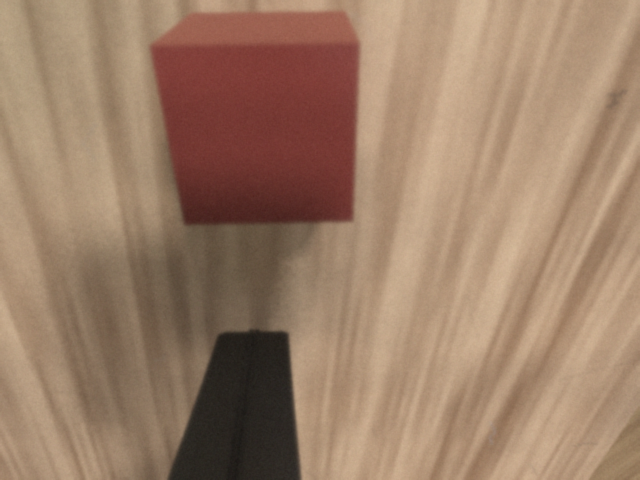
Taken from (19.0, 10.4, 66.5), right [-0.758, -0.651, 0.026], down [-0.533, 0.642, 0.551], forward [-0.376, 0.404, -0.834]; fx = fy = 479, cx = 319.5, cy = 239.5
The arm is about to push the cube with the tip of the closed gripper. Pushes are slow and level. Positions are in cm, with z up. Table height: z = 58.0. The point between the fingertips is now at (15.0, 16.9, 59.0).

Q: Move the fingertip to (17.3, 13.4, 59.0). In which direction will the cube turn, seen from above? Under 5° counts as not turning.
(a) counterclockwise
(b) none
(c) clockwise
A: b

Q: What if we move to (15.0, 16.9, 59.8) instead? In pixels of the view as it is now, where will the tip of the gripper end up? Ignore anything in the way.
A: (252, 367)

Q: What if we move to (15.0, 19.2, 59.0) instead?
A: (196, 396)

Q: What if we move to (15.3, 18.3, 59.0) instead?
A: (209, 368)
